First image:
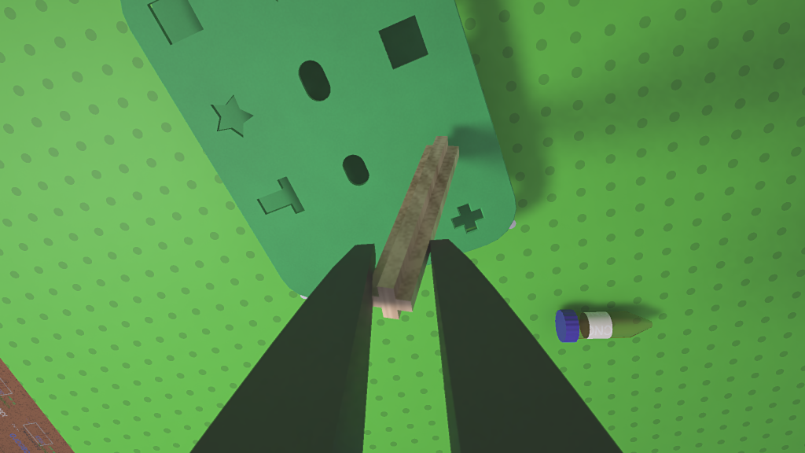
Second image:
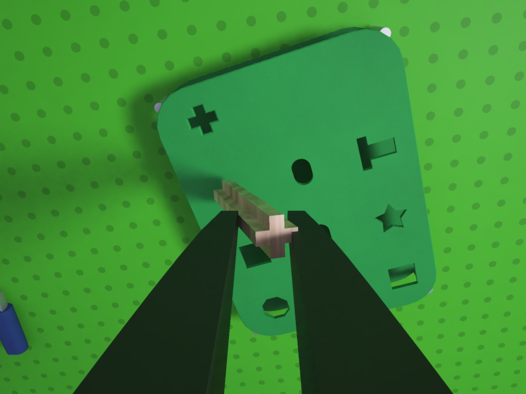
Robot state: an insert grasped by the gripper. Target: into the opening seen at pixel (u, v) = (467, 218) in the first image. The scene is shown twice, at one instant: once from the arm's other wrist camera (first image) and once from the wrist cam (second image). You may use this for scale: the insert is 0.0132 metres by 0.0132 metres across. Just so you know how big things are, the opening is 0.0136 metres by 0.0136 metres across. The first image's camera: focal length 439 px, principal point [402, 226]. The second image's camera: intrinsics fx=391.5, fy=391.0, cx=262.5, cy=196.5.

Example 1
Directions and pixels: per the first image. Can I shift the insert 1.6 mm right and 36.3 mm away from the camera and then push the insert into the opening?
Not yet. Tilt the insert's rear end 19.2° right and 10.8° toward the camera, pivoting on its leading end. Roll it 17.7° counterclockwise, as seen from its rear end. Then make that move, and push it straight in.

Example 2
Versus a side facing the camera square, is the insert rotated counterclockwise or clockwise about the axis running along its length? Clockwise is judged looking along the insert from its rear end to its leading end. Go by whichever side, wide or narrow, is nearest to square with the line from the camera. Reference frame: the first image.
Counterclockwise
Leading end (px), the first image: [442, 150]
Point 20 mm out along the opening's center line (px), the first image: [474, 238]
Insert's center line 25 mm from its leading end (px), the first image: [429, 186]
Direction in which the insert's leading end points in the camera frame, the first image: [0.25, -0.65, 0.72]
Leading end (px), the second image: [227, 193]
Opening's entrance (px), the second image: [202, 120]
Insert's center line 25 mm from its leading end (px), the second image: [238, 202]
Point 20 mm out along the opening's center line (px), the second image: [195, 132]
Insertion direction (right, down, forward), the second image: [0.00, -0.43, 0.90]
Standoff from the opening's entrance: 7.3 mm
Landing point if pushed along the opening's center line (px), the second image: [228, 187]
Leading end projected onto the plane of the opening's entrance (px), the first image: [441, 145]
